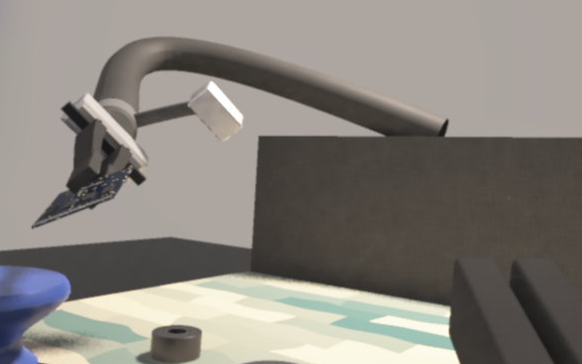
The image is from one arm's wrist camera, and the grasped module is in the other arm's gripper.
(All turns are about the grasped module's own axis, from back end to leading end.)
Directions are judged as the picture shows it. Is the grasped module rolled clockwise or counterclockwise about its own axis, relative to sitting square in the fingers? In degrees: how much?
Clockwise, 16°
